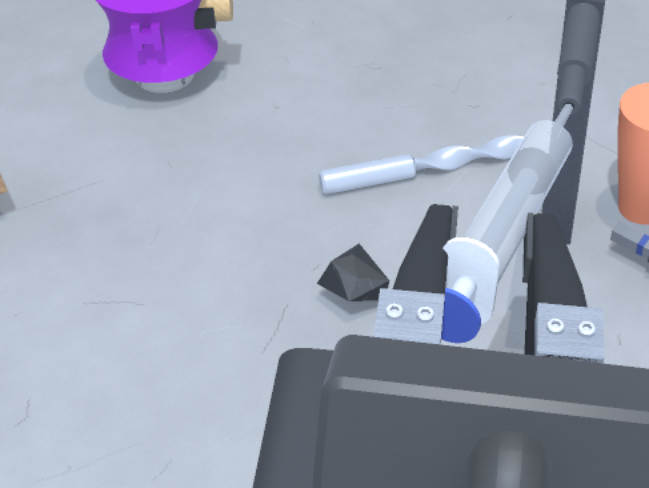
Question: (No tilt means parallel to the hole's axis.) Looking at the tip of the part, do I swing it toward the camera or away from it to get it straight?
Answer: Toward
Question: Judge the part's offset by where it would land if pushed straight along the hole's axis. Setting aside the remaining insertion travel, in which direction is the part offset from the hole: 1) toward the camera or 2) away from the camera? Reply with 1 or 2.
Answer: 1
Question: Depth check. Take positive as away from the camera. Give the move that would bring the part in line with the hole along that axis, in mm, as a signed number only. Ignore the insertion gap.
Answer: +1
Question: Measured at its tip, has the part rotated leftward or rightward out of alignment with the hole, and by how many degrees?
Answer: Rightward, 12°
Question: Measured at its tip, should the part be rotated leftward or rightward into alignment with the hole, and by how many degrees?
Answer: Leftward, 12°
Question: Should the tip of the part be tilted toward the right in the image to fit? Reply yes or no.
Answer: no
